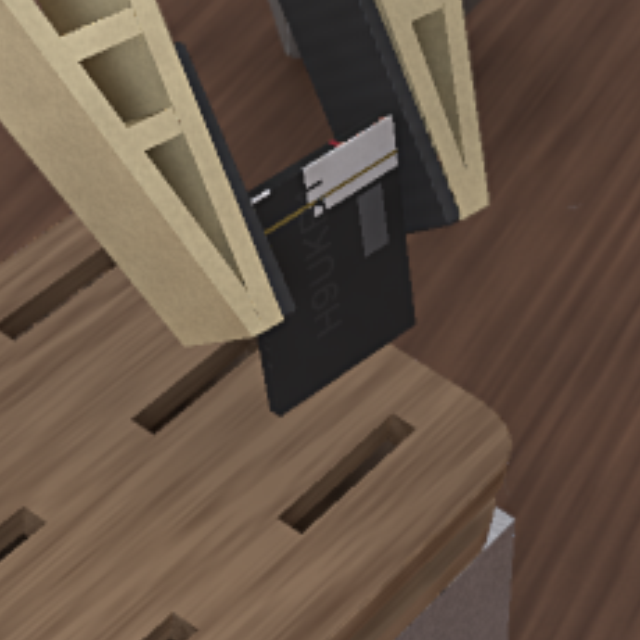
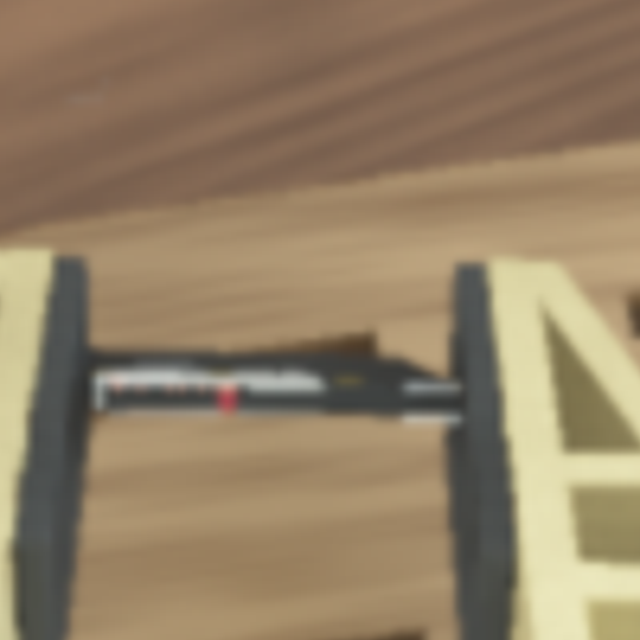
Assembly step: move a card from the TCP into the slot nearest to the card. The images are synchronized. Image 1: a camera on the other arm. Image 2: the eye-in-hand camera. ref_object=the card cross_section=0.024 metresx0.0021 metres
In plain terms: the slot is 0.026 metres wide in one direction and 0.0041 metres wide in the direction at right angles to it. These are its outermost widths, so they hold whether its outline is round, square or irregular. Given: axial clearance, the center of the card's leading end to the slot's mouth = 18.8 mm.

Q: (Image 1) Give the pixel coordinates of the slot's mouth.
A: (348, 472)
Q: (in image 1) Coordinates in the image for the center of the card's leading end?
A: (344, 368)
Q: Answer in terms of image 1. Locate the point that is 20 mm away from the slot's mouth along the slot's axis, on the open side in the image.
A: (369, 368)
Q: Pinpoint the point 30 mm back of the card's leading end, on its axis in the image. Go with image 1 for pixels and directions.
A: (315, 170)
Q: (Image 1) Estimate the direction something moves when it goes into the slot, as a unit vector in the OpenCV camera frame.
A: [-0.12, 0.66, 0.74]
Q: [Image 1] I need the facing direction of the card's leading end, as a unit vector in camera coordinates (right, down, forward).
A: [0.12, 0.75, 0.65]
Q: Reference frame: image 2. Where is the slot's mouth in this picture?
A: (225, 375)
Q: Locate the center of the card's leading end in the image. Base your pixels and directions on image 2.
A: (243, 364)
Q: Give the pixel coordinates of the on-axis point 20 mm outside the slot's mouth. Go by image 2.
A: (222, 325)
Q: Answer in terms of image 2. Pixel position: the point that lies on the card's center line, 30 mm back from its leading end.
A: (278, 397)
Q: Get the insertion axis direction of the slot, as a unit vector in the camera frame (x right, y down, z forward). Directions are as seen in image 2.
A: [-0.02, 0.23, 0.97]
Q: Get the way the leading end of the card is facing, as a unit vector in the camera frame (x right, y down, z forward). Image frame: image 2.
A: [-0.10, -0.03, 0.99]
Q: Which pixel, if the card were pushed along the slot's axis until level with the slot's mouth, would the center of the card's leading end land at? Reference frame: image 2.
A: (244, 408)
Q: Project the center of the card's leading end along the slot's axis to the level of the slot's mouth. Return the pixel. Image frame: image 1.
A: (326, 465)
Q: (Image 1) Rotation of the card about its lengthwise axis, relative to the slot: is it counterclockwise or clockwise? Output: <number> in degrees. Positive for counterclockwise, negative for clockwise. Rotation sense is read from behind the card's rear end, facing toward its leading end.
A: -10
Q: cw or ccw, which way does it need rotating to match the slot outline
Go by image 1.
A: ccw
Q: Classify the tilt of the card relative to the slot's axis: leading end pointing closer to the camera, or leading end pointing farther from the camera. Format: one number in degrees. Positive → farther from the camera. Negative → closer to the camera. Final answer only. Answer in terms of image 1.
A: -6
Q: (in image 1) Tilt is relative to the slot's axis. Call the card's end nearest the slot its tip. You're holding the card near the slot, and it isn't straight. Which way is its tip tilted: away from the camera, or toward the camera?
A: toward
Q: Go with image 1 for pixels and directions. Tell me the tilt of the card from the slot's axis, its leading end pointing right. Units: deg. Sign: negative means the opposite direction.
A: +15
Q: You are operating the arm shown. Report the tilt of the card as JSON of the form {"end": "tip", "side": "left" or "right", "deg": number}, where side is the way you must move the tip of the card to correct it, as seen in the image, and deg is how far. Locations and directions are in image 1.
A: {"end": "tip", "side": "left", "deg": 15}
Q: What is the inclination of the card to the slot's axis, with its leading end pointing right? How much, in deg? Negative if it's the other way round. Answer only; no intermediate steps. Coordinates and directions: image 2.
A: -5
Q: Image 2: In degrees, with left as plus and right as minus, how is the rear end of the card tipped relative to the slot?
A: -5°
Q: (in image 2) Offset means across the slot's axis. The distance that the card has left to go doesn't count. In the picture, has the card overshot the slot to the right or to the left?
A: It has overshot to the right.
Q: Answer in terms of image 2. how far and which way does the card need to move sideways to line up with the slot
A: 1.6 mm left
